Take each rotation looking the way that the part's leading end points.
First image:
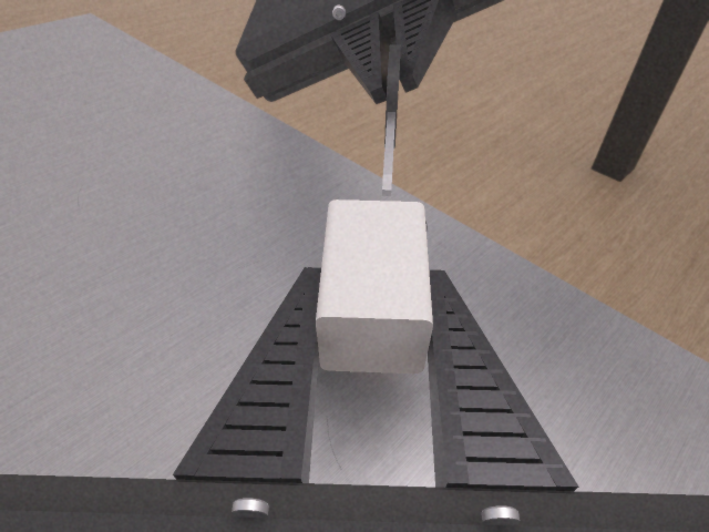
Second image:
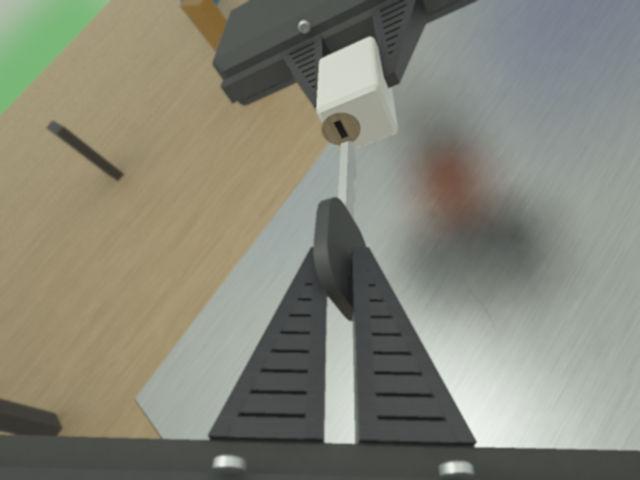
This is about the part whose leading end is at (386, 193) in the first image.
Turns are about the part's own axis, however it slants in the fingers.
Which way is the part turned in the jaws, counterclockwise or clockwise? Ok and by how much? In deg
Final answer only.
25° counterclockwise
